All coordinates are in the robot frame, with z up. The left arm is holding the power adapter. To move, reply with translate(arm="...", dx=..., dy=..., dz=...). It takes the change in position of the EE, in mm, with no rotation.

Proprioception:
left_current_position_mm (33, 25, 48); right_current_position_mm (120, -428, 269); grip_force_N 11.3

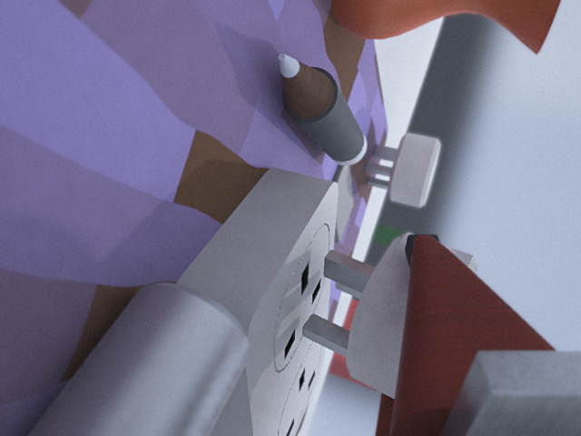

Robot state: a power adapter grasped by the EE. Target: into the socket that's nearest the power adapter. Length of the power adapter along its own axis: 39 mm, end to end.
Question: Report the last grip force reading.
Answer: 11.3 N
